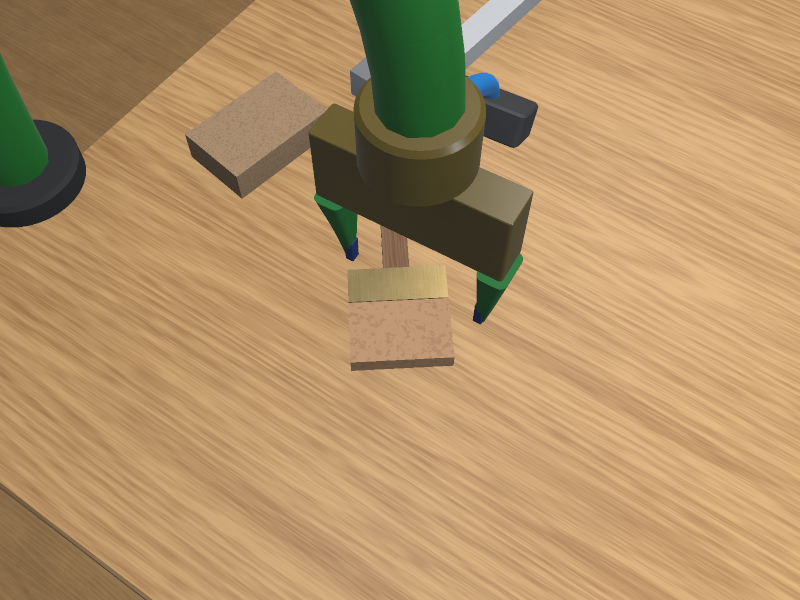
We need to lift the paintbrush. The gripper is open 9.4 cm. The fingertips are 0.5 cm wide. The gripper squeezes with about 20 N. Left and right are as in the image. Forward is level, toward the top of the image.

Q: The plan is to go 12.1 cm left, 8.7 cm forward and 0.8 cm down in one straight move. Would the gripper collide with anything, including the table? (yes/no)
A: yes
